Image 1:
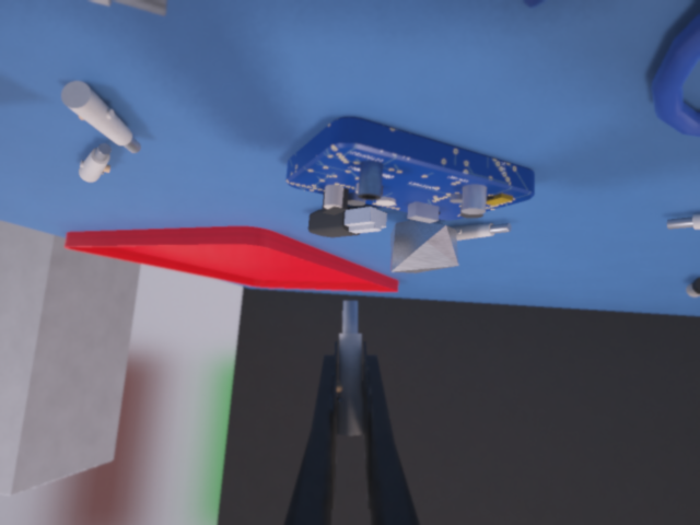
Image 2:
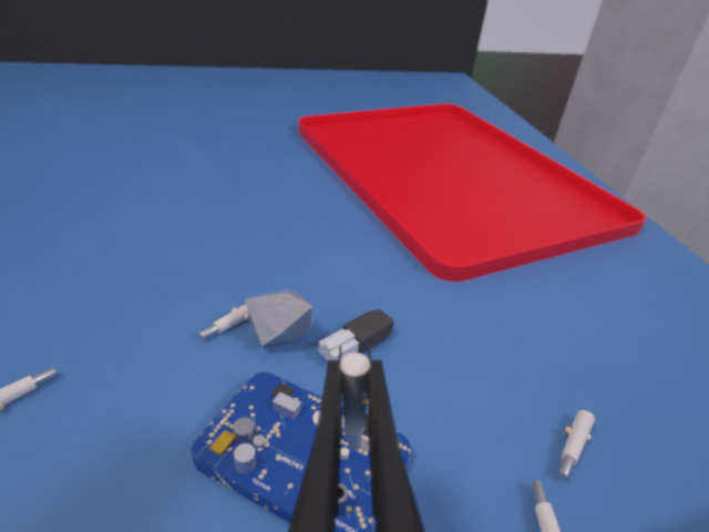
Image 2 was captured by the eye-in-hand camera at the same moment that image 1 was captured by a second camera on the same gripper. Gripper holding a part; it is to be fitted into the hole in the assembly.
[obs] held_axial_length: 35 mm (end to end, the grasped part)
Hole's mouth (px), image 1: [369, 197]
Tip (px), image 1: [350, 301]
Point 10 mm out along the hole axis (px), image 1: [366, 231]
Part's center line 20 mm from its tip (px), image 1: [350, 376]
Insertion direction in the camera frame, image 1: [0.08, -0.99, 0.14]
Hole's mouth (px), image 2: [338, 492]
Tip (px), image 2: [354, 444]
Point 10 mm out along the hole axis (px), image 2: [339, 476]
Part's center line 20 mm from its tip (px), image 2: [354, 400]
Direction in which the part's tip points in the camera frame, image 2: [0.00, 0.79, 0.61]
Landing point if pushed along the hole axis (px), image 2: [347, 497]
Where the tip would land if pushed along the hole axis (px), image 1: [358, 194]
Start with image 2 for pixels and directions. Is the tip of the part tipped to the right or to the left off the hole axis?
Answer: Right
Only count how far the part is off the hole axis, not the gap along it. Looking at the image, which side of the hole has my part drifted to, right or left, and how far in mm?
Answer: Right, 3.2 mm
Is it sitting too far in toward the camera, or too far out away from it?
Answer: Too far in toward the camera
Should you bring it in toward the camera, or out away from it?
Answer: Out away from it
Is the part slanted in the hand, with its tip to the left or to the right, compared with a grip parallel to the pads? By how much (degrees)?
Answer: 0 degrees
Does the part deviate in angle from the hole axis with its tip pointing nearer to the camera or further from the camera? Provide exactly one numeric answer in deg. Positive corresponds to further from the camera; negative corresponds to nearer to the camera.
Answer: 1
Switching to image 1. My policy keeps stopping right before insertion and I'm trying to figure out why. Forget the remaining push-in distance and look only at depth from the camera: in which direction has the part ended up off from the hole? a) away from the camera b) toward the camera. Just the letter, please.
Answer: b
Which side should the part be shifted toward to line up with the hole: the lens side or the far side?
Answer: the far side
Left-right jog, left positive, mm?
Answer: -3.0 mm
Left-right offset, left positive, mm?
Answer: 3.0 mm
